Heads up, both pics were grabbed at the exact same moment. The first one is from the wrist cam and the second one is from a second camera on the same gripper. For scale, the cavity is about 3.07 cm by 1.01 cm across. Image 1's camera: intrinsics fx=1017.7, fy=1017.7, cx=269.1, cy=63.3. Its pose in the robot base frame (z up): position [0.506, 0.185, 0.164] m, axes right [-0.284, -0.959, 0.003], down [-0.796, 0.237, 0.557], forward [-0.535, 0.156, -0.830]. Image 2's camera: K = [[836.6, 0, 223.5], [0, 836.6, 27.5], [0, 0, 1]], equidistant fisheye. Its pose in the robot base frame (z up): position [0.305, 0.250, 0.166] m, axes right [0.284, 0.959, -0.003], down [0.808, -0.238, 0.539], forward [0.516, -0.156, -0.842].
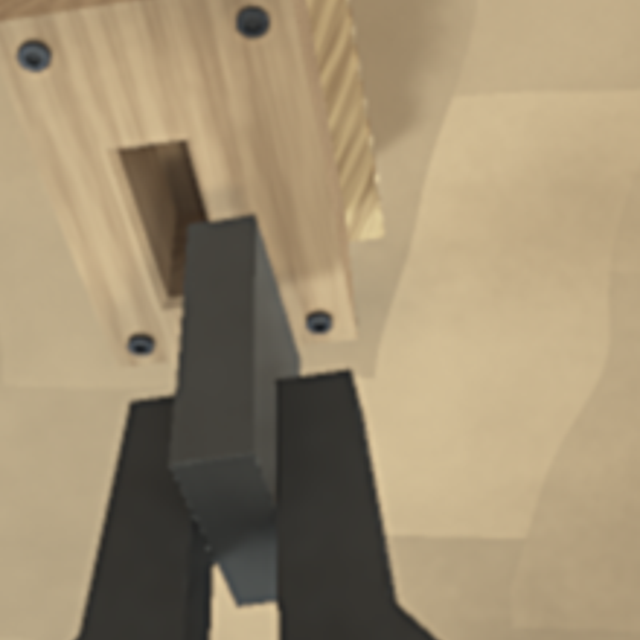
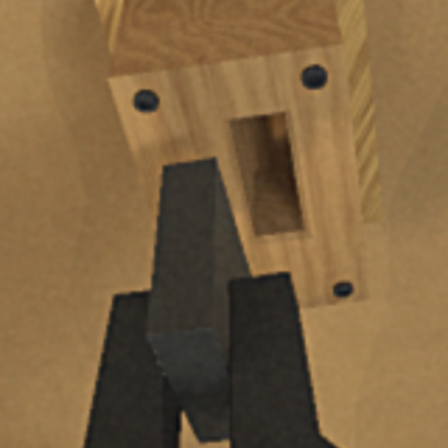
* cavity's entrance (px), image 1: (175, 229)
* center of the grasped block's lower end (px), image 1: (247, 294)
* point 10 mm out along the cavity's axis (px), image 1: (170, 278)
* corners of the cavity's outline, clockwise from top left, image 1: (115, 154), (185, 144), (229, 296), (166, 304)
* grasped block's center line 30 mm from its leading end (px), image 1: (245, 491)
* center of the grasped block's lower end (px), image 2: (209, 223)
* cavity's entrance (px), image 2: (269, 182)
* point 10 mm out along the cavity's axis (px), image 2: (271, 221)
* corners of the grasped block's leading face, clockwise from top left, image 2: (162, 164), (216, 156), (251, 274), (204, 281)
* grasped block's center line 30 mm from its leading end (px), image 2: (205, 362)
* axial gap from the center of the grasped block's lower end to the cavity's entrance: 11.7 mm
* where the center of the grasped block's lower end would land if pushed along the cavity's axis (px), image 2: (210, 177)
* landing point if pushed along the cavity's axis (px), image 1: (248, 235)
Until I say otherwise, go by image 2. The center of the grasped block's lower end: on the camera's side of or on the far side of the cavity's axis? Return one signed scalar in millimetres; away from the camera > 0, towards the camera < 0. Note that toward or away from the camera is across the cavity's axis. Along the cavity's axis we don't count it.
-1.6
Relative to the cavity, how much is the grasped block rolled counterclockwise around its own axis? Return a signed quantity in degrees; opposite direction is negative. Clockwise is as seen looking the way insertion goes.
+2
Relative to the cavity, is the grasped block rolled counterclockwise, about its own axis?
yes
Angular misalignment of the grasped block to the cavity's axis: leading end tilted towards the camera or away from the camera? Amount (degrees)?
away, 1°
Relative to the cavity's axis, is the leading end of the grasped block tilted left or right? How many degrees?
0°
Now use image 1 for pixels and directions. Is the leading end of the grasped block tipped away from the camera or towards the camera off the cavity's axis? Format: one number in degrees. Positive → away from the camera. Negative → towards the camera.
-1
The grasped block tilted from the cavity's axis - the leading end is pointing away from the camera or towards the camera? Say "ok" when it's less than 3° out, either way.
ok
